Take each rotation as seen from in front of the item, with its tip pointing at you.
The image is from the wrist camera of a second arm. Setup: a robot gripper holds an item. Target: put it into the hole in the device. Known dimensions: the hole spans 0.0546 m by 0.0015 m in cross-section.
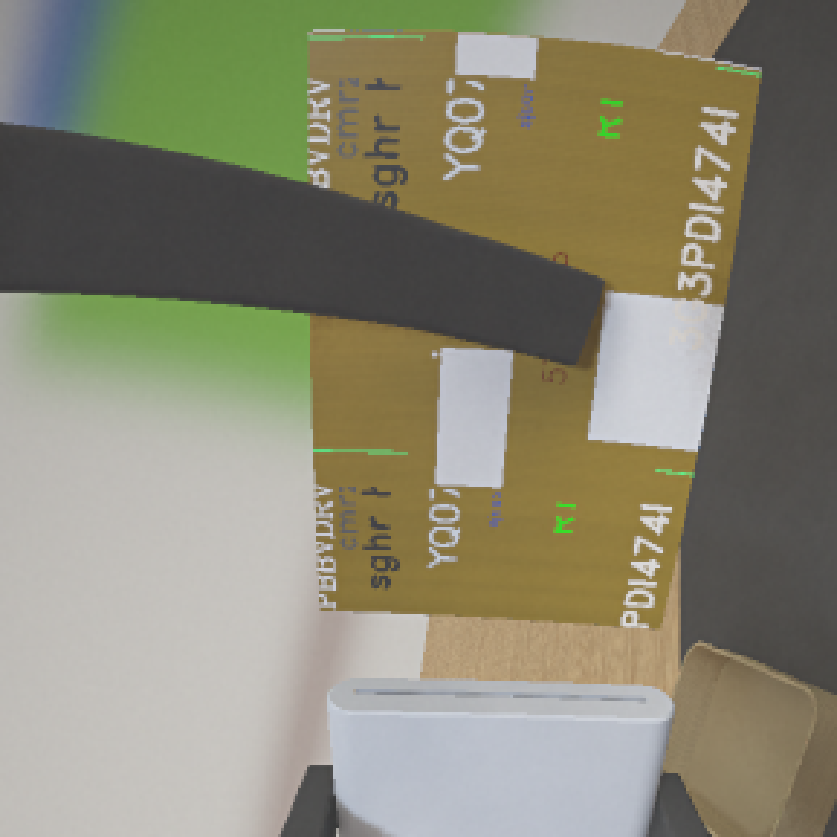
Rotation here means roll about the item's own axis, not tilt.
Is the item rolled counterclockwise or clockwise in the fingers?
Counterclockwise
